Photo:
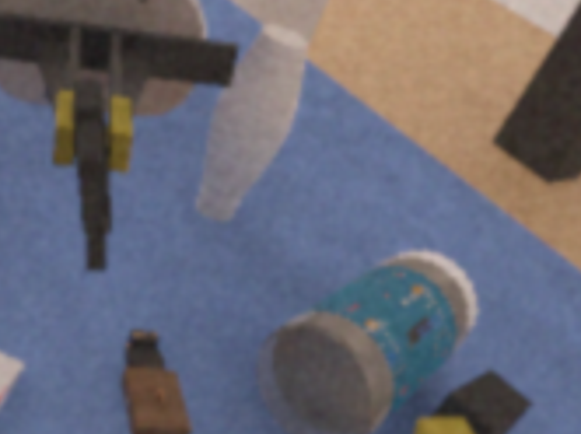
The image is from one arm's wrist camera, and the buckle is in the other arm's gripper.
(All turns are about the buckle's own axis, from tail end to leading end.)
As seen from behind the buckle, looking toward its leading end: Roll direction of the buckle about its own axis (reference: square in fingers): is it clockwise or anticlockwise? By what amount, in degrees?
Clockwise, 10 degrees
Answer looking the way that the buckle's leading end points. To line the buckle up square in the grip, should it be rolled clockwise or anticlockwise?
Anticlockwise
